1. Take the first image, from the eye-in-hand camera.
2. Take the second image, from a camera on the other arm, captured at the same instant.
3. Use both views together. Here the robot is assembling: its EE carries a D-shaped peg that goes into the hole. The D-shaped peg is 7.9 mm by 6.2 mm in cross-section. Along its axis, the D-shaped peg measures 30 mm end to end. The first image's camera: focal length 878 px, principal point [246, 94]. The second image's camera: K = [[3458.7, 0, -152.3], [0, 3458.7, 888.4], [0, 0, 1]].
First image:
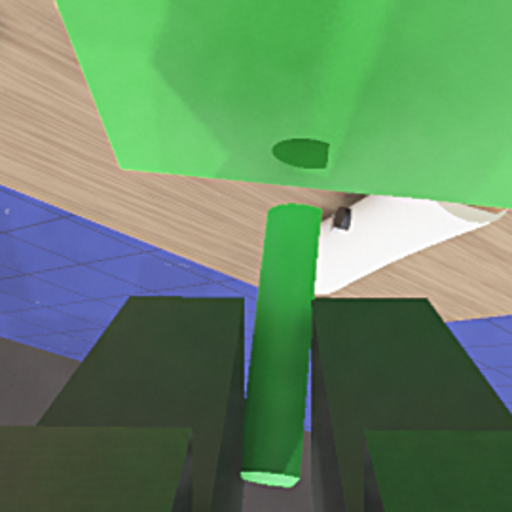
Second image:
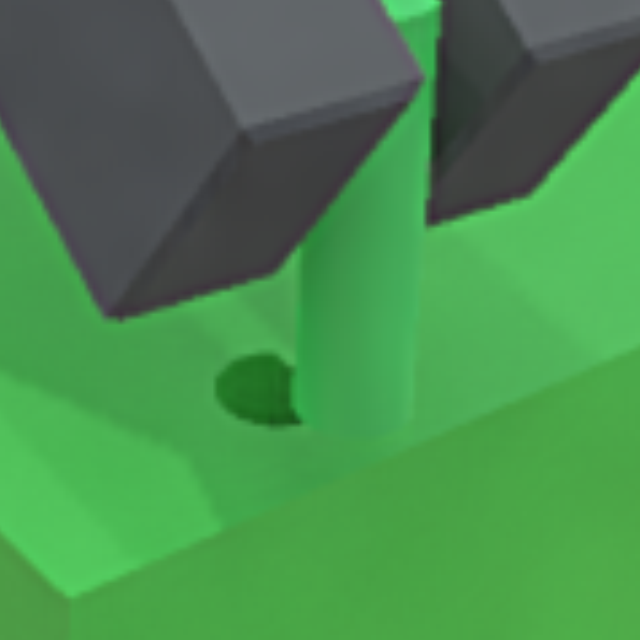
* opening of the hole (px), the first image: [307, 154]
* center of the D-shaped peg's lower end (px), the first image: [299, 217]
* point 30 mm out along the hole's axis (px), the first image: [280, 427]
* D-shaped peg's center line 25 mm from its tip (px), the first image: [278, 432]
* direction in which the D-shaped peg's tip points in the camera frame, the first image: [0.12, -0.85, 0.51]
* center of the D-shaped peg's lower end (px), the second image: [355, 403]
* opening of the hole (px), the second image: [275, 389]
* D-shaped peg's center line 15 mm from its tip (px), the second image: [365, 203]
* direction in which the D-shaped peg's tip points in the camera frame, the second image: [0.06, 0.73, 0.68]
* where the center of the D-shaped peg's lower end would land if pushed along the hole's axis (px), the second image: [350, 457]
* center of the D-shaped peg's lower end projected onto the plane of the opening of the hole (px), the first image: [302, 183]

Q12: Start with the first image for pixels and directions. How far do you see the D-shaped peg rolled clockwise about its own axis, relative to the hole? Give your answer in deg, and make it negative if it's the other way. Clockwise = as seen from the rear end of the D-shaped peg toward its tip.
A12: 7

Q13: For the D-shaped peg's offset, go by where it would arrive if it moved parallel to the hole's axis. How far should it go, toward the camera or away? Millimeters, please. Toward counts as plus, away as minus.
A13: +8.7 mm

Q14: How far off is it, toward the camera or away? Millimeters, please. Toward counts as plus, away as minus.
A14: -8.7 mm

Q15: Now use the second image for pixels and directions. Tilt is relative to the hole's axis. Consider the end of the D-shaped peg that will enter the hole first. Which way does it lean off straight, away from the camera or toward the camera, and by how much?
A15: Toward the camera, 2°

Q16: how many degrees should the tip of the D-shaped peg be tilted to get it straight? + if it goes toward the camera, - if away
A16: -2°
